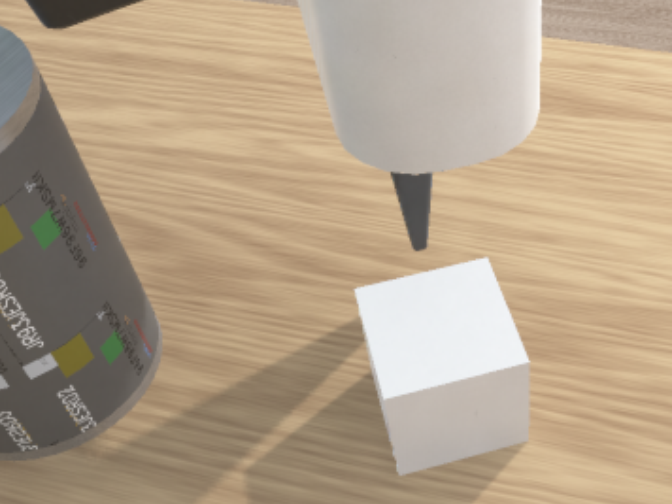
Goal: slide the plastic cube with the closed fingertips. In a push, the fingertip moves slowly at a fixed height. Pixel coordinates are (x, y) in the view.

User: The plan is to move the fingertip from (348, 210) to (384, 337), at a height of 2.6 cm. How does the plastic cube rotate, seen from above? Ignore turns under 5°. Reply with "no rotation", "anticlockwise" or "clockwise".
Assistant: anticlockwise
